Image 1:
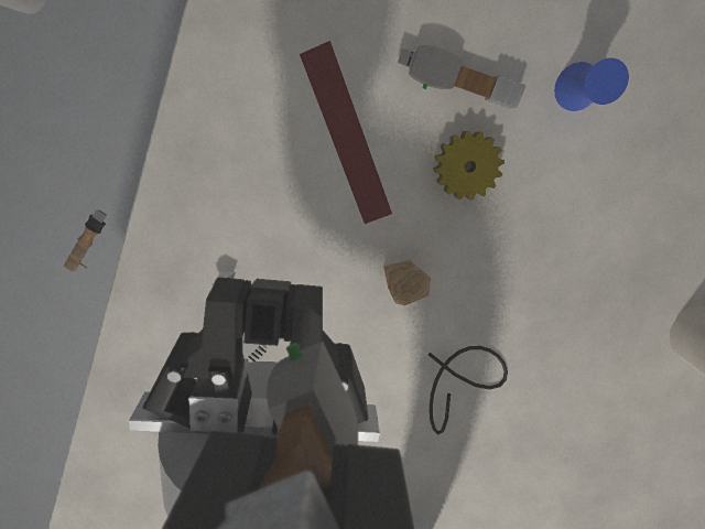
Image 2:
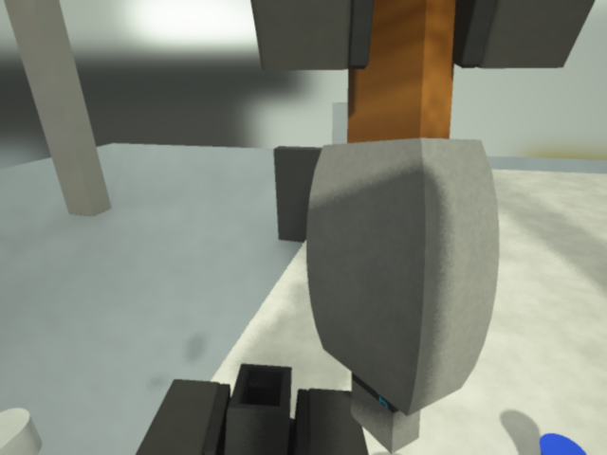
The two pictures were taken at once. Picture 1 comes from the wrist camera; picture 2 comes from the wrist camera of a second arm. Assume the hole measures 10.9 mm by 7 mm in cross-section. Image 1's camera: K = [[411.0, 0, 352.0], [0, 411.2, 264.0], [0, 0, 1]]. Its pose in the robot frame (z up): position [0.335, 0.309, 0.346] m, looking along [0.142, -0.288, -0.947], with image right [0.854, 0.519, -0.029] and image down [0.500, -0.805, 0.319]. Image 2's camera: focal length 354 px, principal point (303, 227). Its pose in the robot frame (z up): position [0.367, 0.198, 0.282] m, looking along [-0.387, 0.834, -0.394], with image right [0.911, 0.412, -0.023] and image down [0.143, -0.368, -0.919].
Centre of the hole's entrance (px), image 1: (262, 322)
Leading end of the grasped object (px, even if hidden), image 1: (322, 364)
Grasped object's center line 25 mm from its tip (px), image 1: (316, 397)
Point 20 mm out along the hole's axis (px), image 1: (254, 340)
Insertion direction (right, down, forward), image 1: [-0.11, -0.10, 0.99]
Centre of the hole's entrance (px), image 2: (263, 385)
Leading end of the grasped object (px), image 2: (383, 427)
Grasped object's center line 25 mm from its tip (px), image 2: (388, 280)
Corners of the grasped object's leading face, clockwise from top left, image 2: (352, 416), (376, 405), (416, 439), (391, 454)
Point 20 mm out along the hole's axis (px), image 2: (270, 286)
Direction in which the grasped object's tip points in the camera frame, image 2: [0.01, 0.98, 0.19]
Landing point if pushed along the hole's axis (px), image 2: (381, 437)
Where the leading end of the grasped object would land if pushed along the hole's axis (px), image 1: (322, 362)
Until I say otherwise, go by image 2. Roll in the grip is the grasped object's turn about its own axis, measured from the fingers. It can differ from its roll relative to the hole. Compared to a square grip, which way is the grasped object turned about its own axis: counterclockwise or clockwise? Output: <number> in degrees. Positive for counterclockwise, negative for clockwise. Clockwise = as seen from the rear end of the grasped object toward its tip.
30
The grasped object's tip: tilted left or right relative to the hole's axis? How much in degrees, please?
5° right
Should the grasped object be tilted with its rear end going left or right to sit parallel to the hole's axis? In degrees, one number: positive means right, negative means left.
5
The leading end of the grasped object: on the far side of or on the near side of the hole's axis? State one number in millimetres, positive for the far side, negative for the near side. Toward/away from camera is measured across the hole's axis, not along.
-9
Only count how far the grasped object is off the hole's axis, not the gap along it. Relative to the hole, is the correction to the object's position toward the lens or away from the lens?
Away from the lens
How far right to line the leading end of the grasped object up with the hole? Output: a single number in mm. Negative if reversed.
-22
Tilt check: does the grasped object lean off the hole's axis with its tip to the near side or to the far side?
Far side
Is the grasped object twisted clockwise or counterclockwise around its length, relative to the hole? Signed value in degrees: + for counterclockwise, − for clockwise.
30
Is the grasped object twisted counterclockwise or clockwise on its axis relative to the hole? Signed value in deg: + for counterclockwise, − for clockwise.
30
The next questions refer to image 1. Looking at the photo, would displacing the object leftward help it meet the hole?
Yes
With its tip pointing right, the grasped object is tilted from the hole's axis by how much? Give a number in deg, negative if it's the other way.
5
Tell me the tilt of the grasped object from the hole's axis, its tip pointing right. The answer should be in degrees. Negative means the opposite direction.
5
